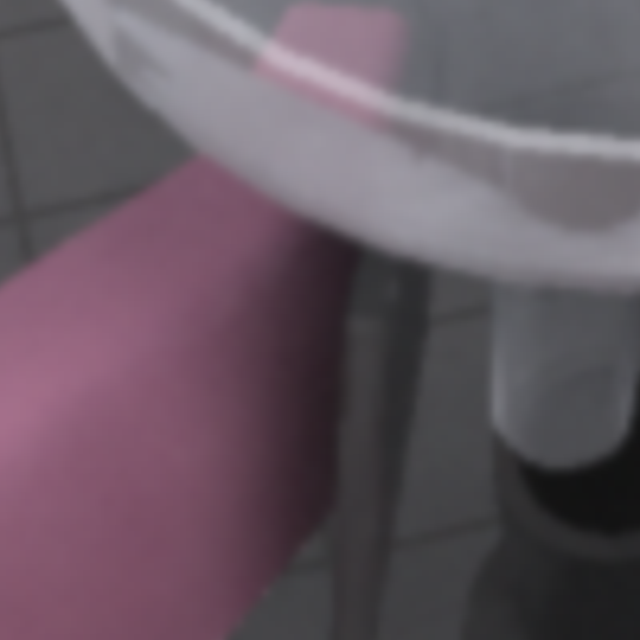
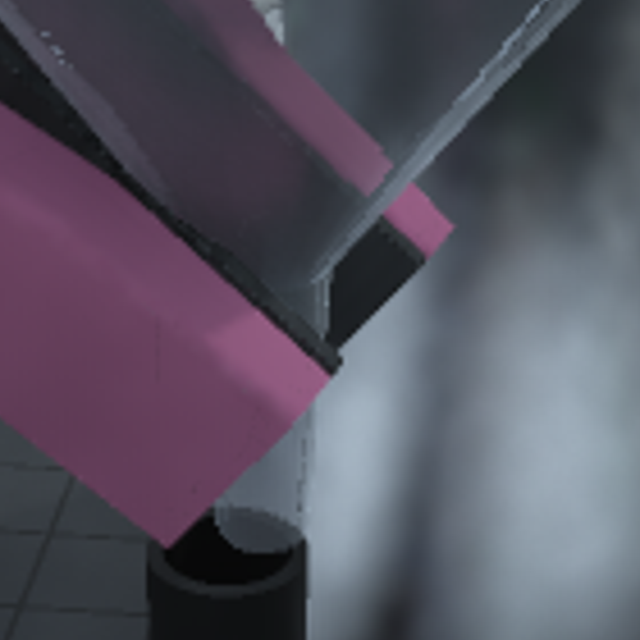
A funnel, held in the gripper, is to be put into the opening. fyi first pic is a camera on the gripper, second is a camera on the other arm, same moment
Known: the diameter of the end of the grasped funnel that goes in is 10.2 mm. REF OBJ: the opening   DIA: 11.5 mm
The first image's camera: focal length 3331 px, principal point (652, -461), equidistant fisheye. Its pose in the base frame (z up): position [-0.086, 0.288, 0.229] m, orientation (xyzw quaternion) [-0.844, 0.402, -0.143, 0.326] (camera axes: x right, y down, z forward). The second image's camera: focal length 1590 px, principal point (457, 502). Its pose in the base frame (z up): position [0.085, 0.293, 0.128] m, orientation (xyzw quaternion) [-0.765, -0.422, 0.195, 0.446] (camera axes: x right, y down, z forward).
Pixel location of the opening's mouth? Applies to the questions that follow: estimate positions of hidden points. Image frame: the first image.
(611, 450)
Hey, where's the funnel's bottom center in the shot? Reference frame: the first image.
(561, 408)
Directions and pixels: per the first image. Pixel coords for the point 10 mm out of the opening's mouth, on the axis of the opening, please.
(606, 374)
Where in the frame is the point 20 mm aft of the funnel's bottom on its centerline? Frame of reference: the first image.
(576, 234)
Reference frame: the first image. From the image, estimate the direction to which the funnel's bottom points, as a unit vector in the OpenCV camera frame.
[-0.07, 0.69, 0.72]
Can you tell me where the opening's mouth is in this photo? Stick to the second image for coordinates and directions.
(227, 549)
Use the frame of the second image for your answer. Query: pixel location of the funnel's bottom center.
(263, 524)
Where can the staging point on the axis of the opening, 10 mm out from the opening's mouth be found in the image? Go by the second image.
(228, 453)
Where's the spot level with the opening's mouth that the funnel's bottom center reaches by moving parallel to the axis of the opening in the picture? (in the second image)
(263, 537)
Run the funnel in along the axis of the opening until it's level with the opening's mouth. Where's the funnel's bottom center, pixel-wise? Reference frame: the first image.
(562, 418)
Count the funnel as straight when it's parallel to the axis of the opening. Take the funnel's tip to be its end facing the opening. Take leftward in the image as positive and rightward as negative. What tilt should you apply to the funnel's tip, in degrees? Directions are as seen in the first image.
-5°
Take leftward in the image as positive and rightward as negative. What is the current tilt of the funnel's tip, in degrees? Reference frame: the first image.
5°
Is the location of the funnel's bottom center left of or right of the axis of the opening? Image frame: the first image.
left
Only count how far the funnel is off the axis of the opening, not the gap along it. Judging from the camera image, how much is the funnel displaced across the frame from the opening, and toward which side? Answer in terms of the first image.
2.8 mm toward the left
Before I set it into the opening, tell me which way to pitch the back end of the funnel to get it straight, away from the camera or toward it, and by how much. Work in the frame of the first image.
Toward the camera by 2°
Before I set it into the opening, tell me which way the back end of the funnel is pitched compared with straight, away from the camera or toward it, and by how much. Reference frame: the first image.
Away from the camera by 2°
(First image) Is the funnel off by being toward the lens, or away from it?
Away from the lens, 2.4 mm.
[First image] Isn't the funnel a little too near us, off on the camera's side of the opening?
No
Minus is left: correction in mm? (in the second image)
-3.2 mm
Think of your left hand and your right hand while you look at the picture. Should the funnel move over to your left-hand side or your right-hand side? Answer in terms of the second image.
It should move over to the left-hand side.
